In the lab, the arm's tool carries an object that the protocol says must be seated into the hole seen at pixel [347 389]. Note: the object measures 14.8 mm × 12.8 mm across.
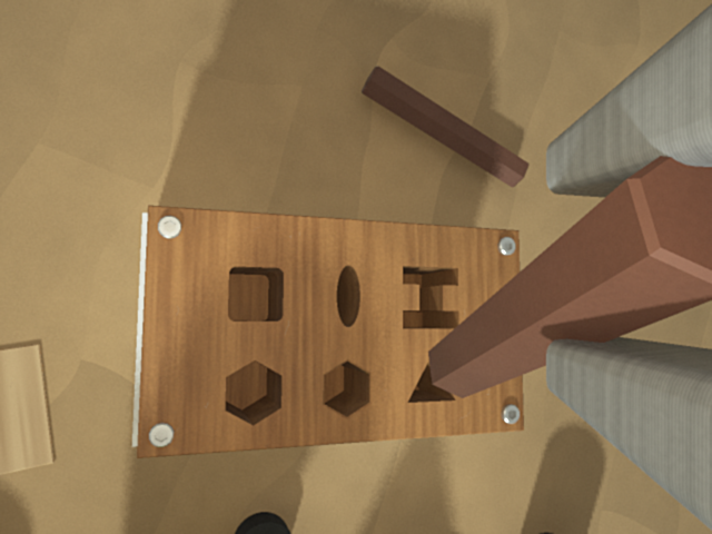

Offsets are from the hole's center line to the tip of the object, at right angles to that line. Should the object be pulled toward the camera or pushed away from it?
pulled

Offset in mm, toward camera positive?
-13.4 mm

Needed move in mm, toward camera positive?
13.4 mm

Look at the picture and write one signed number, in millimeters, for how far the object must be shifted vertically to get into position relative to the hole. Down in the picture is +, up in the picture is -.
+12.5 mm

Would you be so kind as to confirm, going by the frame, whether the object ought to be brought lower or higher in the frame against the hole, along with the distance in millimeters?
Lower, 12.5 mm

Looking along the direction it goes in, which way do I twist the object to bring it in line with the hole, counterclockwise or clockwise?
Twist it 2° clockwise.

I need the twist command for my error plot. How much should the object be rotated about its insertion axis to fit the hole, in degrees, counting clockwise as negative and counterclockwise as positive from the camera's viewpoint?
-2°

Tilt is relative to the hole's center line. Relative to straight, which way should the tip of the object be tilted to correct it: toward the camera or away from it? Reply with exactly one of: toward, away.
toward

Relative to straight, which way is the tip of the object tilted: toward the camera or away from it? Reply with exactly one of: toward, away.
away

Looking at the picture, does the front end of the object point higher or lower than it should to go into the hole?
lower
